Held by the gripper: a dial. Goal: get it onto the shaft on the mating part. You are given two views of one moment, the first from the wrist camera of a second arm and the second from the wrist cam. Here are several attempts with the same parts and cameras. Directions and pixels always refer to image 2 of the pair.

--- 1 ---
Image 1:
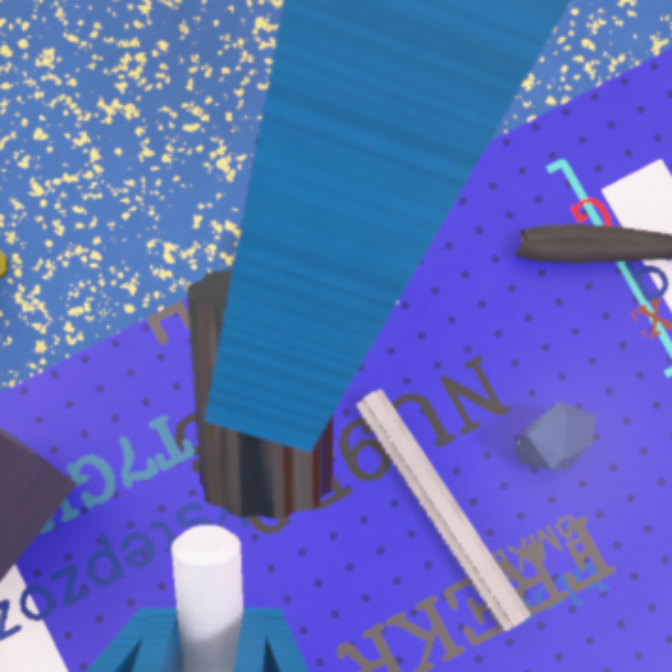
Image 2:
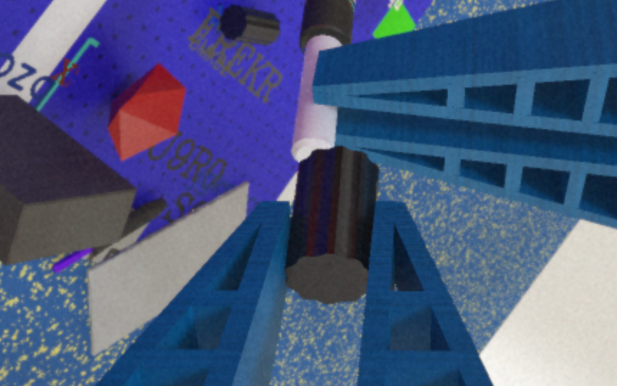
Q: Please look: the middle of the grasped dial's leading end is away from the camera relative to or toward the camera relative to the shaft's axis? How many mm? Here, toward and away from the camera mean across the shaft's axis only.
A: toward, 9.2 mm

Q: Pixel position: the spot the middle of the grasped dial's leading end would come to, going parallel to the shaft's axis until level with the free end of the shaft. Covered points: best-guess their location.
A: (342, 128)

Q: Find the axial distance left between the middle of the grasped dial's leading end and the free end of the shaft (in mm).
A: 11.5 mm

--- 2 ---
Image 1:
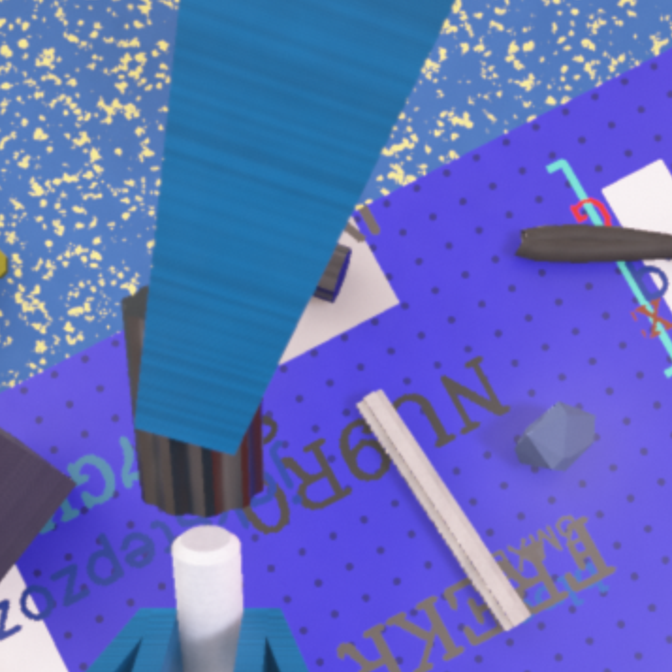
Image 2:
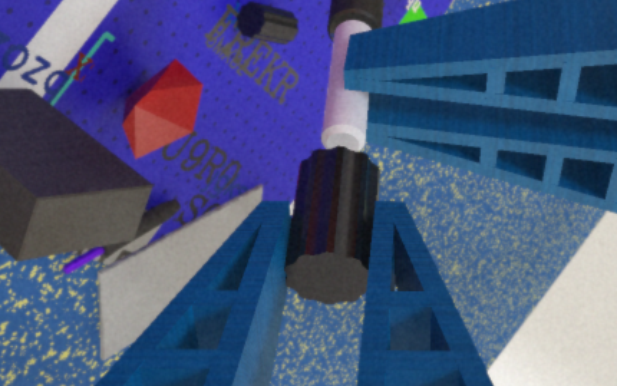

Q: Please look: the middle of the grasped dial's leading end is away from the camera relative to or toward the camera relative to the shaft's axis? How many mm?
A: 0.0 mm

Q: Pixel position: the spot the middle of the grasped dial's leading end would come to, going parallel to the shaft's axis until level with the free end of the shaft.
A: (342, 144)

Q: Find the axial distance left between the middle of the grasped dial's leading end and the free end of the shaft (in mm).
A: 7.7 mm

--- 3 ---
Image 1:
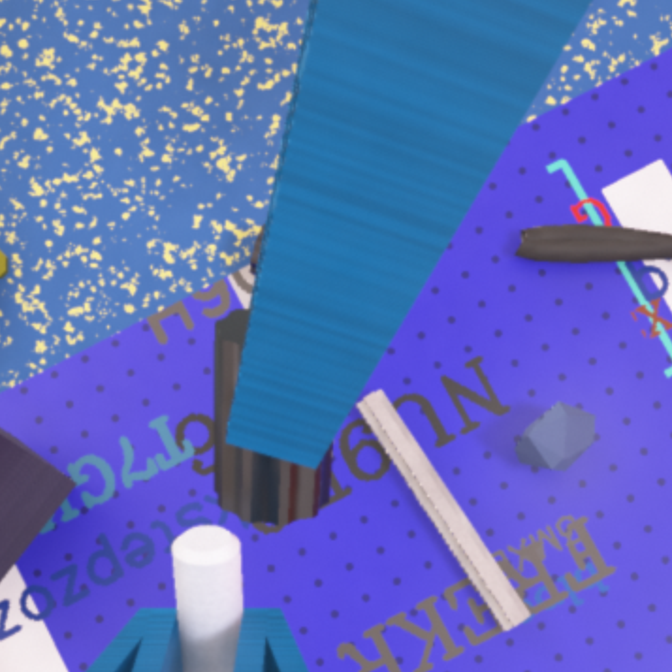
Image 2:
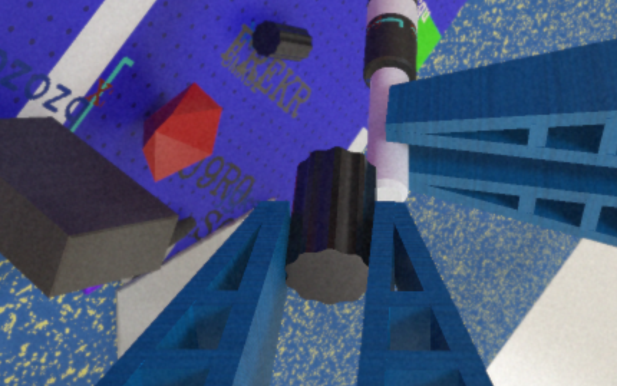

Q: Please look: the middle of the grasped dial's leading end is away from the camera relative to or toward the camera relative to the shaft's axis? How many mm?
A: toward, 7.3 mm

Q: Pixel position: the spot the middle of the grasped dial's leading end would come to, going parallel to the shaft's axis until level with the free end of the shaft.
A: (337, 170)

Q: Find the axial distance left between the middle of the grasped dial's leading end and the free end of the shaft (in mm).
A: 1.3 mm

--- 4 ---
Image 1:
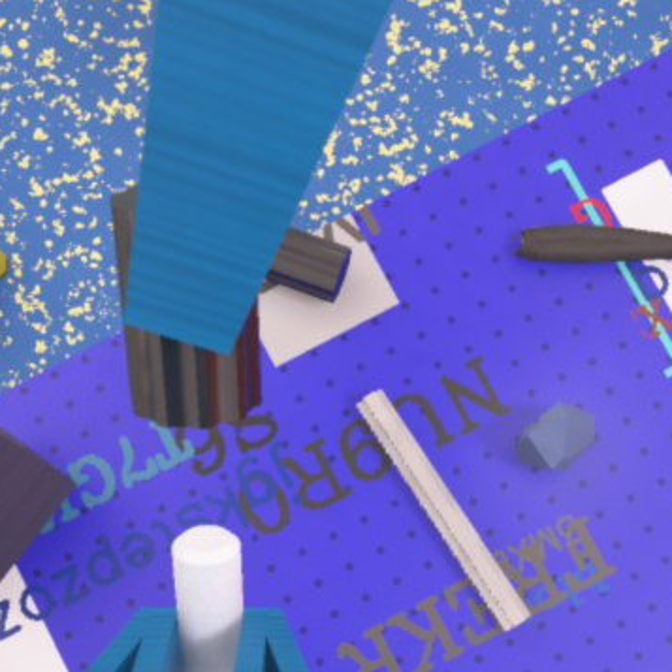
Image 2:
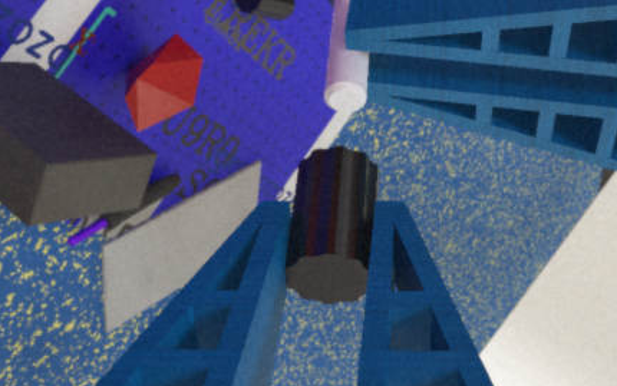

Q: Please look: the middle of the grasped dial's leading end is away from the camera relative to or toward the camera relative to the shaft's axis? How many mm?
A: 0.0 mm

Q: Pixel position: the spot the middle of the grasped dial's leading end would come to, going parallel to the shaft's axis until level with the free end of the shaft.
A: (344, 101)

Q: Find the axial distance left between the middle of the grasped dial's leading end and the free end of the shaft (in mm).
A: 19.1 mm
